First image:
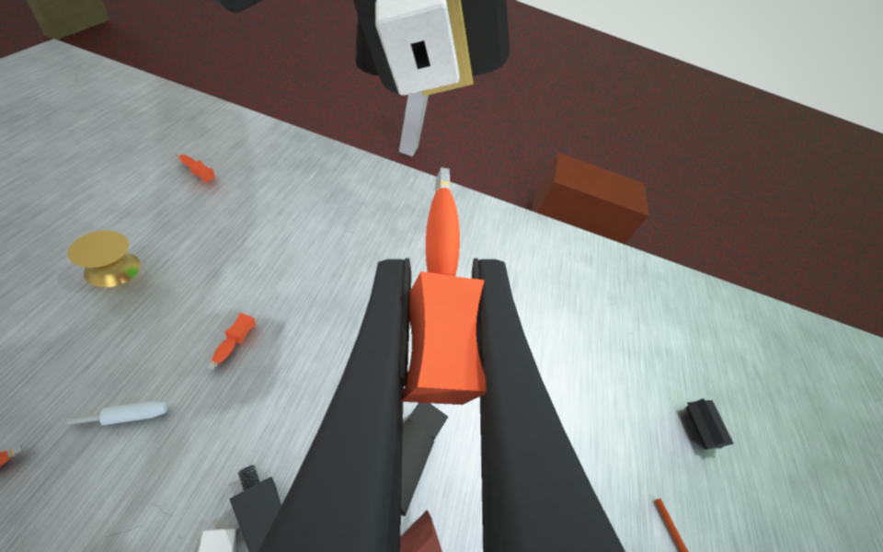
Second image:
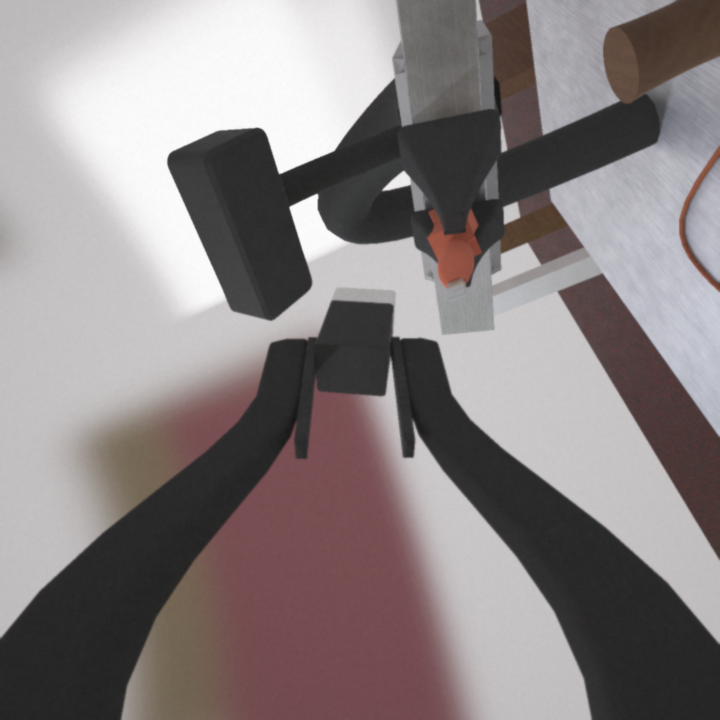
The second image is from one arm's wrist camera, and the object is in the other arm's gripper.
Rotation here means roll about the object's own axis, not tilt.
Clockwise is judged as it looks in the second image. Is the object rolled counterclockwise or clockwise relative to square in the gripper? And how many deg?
Counterclockwise, 17°

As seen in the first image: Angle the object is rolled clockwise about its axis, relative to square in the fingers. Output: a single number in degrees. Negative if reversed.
17
